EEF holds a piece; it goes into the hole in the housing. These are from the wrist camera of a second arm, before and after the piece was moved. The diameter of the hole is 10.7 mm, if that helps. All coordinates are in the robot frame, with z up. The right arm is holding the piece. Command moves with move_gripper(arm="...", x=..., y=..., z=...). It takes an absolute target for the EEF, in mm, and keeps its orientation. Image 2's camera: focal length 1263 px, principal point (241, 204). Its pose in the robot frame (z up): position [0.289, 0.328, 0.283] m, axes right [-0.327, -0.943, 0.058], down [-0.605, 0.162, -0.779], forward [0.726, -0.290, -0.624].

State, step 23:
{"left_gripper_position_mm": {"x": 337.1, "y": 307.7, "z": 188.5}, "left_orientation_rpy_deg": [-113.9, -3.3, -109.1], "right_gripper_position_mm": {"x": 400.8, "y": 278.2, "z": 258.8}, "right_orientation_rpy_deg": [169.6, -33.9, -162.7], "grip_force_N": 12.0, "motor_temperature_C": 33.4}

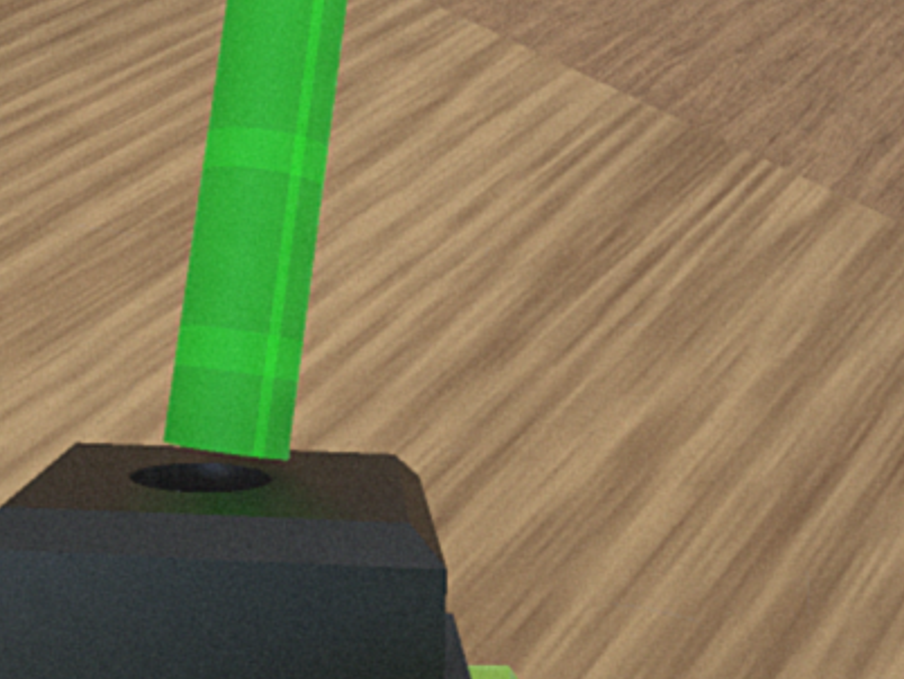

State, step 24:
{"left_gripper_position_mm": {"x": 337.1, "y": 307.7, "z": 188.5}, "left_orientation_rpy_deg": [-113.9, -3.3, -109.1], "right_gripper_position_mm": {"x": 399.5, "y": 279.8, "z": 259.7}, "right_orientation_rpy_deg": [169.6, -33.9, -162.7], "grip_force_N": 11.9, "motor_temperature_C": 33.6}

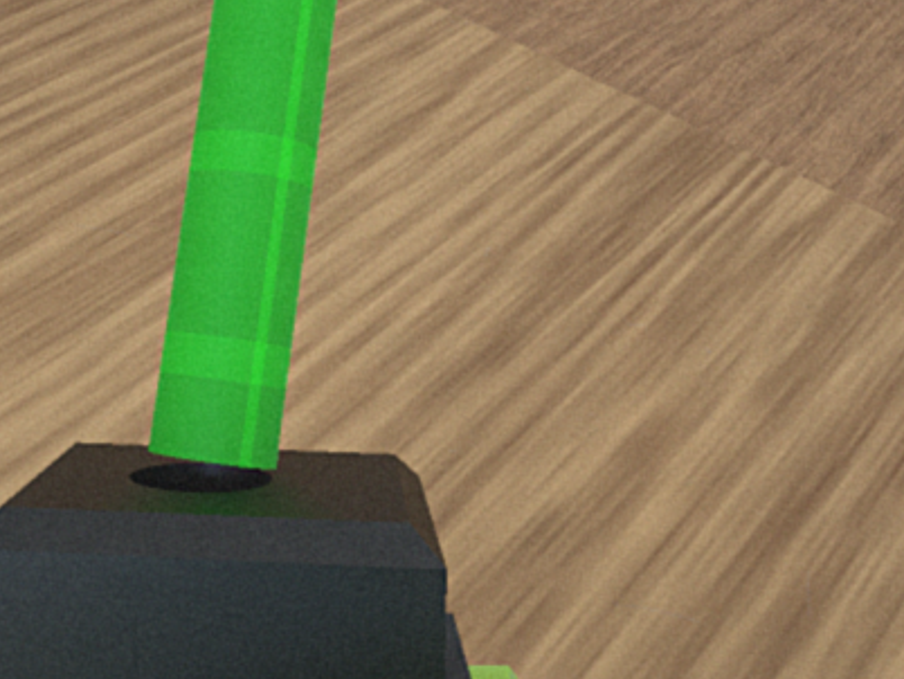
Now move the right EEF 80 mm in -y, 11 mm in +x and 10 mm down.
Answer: move_gripper(arm="right", x=410.5, y=199.8, z=249.7)
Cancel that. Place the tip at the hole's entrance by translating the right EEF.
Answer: move_gripper(arm="right", x=398.1, y=281.1, z=259.8)
